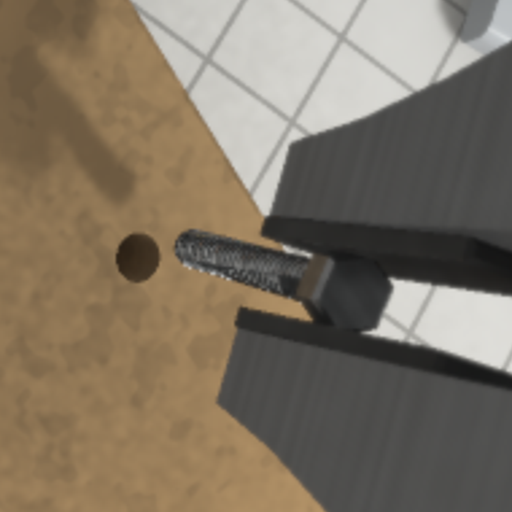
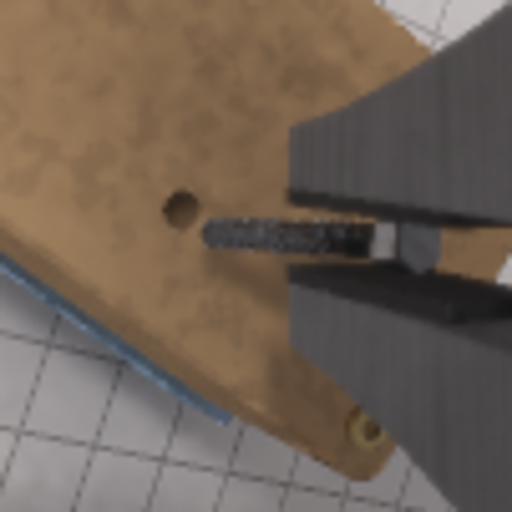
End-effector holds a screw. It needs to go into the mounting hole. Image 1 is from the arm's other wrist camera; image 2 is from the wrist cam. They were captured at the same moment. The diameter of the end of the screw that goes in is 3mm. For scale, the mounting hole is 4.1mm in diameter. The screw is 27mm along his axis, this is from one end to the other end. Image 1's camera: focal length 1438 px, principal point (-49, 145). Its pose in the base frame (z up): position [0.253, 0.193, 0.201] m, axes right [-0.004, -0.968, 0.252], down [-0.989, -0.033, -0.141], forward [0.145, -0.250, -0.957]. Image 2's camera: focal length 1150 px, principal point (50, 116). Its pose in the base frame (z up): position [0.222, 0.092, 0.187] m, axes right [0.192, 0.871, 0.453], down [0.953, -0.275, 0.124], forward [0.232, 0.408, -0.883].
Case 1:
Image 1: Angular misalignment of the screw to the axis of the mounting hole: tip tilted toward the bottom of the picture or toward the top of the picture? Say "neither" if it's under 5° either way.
neither
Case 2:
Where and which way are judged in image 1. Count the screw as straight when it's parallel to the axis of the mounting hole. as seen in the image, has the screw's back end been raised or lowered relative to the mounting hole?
it's been lowered.
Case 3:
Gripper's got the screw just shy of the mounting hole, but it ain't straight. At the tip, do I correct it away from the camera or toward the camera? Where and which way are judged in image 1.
Toward
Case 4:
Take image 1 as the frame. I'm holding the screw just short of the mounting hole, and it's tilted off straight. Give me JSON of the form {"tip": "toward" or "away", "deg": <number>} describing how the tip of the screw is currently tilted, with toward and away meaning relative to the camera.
{"tip": "away", "deg": 10}
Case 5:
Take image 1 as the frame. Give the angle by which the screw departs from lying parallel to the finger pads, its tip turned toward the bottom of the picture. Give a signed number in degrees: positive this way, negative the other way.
-4
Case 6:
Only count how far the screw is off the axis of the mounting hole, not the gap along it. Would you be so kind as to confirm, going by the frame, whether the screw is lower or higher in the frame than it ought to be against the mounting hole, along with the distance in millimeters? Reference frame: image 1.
Higher, 1.5 mm
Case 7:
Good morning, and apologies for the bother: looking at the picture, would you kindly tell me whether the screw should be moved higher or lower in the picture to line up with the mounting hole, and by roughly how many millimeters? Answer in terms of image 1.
Lower, by 1.5 mm
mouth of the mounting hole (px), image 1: (138, 257)
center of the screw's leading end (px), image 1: (191, 247)
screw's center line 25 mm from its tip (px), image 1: (342, 290)
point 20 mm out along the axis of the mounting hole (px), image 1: (280, 283)
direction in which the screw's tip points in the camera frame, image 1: [-0.20, -0.03, 0.98]
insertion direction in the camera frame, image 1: [-0.37, -0.02, 0.93]
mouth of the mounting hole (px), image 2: (181, 210)
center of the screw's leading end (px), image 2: (212, 232)
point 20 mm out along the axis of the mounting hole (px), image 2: (280, 230)
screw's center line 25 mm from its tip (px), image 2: (404, 242)
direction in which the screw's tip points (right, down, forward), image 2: [-0.46, 0.06, 0.89]
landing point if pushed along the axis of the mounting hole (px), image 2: (180, 225)
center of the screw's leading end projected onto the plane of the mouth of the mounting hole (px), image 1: (144, 240)
